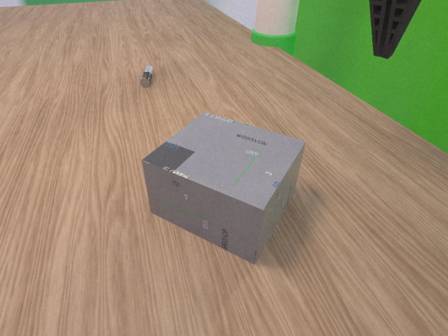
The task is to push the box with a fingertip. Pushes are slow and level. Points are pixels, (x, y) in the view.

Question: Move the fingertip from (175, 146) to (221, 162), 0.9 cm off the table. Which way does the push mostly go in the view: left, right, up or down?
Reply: right

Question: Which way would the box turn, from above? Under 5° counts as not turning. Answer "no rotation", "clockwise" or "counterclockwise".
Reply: clockwise
